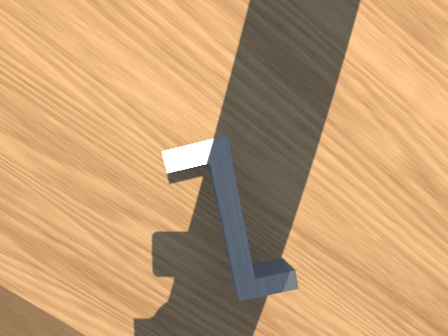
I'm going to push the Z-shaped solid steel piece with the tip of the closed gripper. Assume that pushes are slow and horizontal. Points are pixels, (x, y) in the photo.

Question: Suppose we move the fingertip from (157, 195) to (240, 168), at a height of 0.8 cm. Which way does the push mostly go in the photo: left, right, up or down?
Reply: right

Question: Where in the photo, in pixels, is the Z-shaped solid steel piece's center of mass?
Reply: (230, 220)

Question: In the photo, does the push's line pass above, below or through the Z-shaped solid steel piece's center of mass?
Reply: Above it

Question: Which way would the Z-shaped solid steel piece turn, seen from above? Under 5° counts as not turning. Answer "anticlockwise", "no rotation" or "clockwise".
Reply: clockwise
